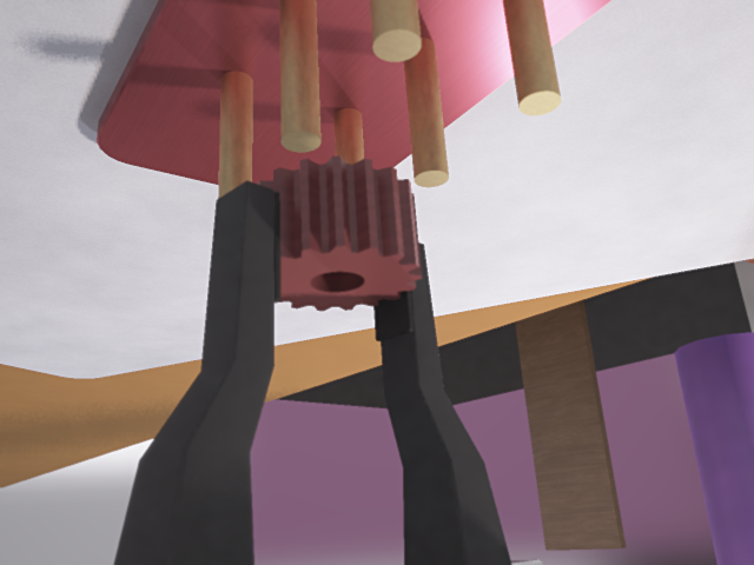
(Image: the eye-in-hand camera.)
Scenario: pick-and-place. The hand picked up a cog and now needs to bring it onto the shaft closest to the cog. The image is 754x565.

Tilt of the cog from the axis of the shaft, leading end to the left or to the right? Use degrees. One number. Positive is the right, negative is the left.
0

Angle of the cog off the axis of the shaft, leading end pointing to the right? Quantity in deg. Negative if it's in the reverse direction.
0

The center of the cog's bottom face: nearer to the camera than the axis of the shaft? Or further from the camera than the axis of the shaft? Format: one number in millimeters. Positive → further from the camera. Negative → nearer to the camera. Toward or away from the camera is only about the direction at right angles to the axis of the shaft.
-4.2

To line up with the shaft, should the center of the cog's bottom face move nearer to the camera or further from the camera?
Further

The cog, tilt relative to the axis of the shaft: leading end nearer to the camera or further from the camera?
Further

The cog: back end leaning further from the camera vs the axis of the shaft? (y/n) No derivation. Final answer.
No

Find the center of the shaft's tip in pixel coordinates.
(301,142)

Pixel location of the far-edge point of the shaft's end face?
(301,152)

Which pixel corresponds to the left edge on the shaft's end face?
(281,142)

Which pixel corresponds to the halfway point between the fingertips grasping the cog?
(329,224)

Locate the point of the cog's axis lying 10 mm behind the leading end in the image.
(335,248)

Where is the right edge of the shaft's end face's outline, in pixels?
(321,141)

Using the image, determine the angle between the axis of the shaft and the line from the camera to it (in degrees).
58

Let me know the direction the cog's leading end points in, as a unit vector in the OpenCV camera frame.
[-0.06, -0.92, 0.38]

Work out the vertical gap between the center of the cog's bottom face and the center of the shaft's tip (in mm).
15.0

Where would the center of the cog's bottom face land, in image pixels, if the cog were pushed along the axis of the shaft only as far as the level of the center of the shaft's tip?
(330,130)

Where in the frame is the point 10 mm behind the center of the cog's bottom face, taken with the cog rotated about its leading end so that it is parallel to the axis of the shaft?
(335,249)

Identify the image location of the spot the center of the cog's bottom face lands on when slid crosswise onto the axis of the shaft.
(302,210)
